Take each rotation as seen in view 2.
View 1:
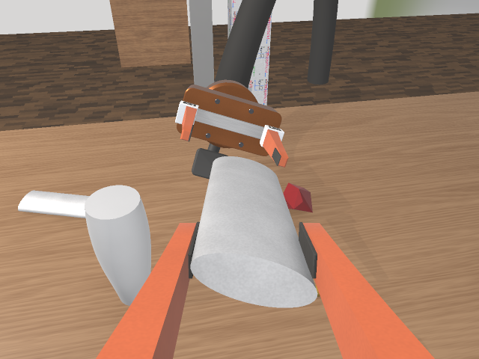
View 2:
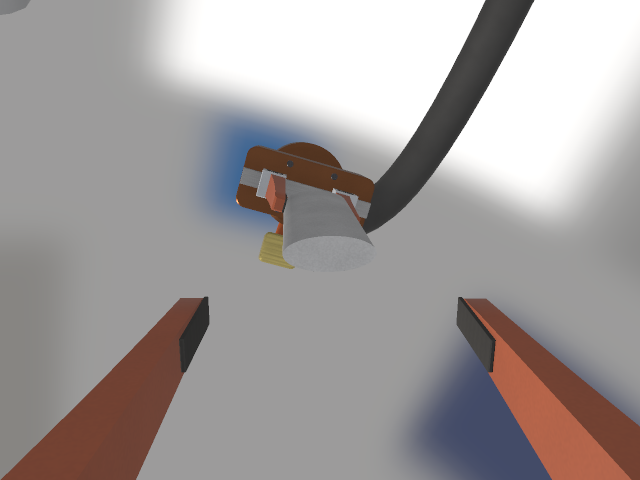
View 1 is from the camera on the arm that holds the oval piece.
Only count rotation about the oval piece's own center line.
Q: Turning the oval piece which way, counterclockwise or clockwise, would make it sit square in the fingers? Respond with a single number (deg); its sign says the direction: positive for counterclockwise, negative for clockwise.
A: -16.5
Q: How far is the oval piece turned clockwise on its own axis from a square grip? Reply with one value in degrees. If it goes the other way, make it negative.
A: -16.5
